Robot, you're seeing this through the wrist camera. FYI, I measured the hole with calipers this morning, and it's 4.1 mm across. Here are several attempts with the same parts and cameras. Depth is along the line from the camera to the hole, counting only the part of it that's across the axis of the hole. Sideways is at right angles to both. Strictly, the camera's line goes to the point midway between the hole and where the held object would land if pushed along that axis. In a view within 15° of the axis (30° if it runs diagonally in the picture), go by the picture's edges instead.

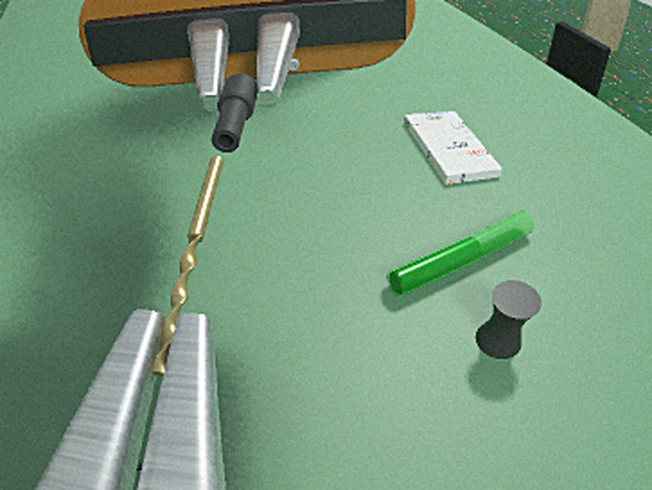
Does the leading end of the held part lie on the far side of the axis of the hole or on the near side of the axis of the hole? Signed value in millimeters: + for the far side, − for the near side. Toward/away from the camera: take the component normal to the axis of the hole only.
-1.7
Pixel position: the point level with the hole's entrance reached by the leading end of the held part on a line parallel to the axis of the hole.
[224, 135]

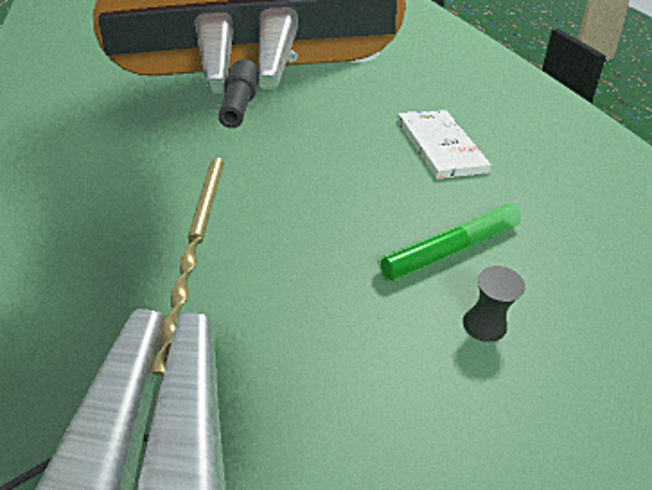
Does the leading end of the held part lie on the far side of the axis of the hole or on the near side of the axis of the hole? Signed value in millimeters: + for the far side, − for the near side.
-5.2
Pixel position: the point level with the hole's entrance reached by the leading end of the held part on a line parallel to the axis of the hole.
[235, 103]

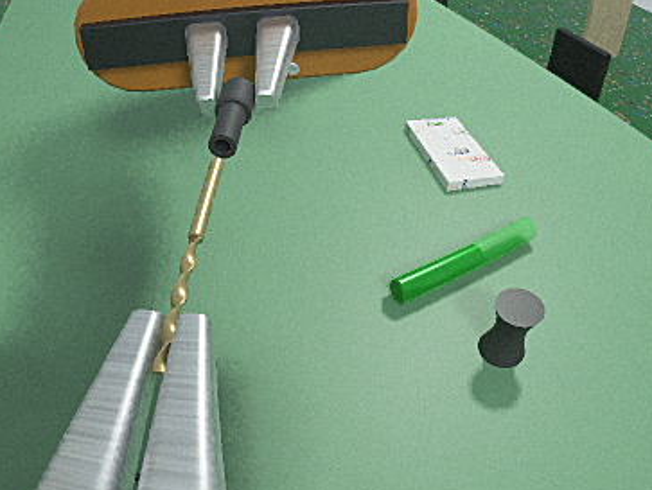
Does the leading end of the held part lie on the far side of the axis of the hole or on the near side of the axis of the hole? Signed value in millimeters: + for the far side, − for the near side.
0.0
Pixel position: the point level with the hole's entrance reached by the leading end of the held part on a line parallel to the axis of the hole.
[222, 146]

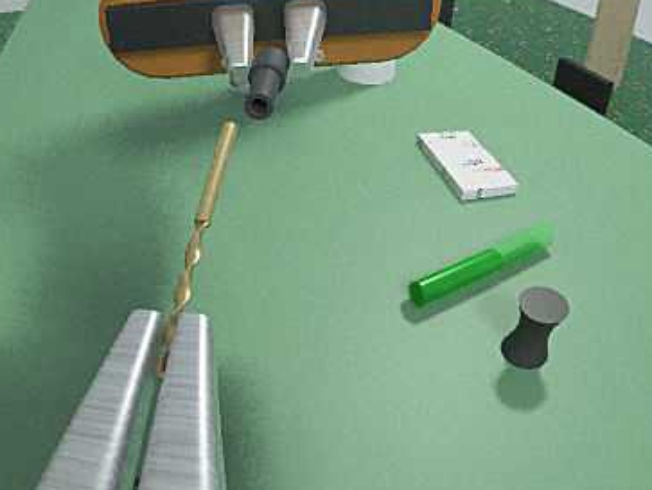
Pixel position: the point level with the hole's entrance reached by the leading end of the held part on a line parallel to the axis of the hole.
[239, 100]

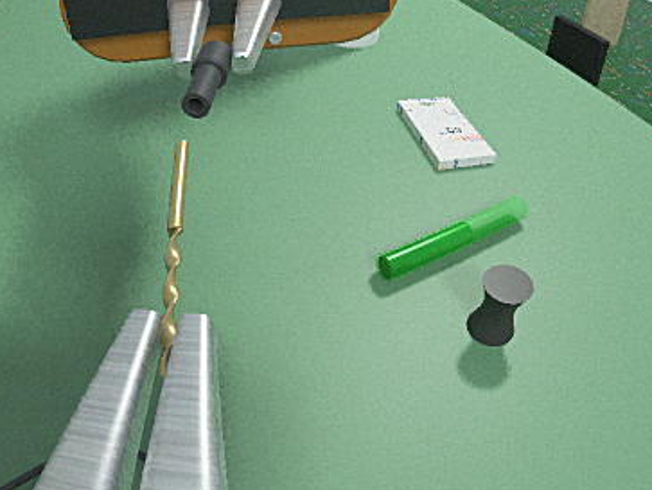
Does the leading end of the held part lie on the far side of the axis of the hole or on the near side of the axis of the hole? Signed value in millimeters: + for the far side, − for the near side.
3.6
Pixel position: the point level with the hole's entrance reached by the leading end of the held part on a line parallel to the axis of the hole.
[193, 117]

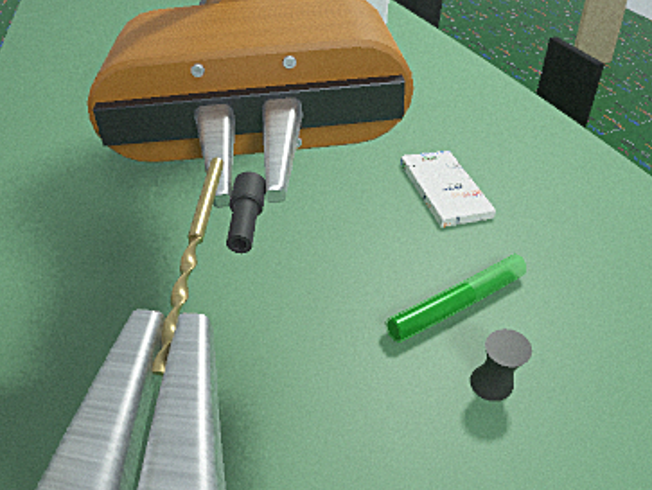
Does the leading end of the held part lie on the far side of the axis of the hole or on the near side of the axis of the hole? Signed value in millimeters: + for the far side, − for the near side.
-29.1
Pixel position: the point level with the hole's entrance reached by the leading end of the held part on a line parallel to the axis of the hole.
[219, 155]

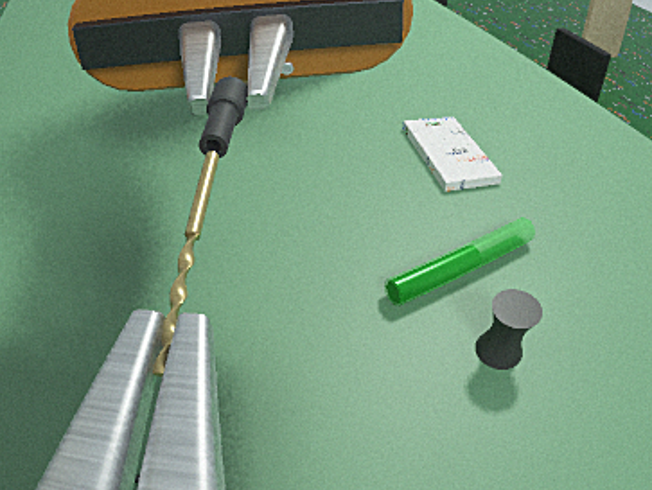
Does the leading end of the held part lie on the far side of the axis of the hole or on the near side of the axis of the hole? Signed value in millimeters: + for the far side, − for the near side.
-1.1
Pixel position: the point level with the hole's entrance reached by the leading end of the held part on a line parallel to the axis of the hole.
[216, 144]

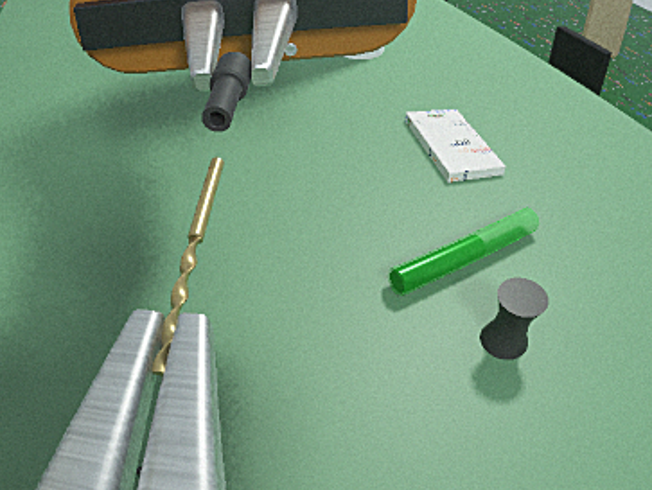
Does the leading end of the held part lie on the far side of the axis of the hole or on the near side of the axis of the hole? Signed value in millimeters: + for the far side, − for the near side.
7.4
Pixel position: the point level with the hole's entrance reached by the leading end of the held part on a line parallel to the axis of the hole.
[222, 147]
